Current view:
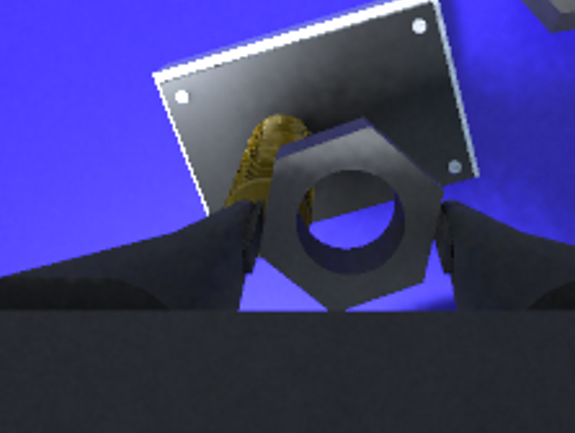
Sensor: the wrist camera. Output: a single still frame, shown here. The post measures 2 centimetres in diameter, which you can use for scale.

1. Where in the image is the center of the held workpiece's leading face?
(347, 202)

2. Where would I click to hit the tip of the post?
(266, 220)

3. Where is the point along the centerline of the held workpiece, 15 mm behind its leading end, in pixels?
(350, 220)

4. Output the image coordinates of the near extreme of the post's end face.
(268, 181)

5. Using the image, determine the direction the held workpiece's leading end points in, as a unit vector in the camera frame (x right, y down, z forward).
[-0.05, -0.21, 0.98]

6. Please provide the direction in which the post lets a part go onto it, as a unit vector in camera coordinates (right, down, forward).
[-0.04, -0.33, 0.94]

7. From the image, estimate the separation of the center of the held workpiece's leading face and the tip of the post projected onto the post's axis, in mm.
4 mm

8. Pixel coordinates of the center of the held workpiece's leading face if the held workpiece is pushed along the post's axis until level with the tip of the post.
(346, 196)

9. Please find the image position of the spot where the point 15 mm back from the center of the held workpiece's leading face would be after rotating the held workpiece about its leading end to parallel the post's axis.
(349, 229)

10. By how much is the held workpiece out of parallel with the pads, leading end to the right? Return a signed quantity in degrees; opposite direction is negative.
-3

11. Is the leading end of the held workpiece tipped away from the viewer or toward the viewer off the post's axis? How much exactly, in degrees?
away, 7°

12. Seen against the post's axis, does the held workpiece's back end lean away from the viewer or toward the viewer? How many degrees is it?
toward, 7°

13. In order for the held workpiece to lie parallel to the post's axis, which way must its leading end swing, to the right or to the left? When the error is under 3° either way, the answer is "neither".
neither

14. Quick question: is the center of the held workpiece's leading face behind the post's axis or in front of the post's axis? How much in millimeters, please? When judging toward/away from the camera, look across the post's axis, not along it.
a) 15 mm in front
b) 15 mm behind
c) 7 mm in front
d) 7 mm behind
c

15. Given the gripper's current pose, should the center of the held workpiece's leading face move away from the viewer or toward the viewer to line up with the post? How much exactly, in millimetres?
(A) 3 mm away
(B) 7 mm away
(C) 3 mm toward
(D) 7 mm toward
B

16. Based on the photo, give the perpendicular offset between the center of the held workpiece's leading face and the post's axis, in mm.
18 mm
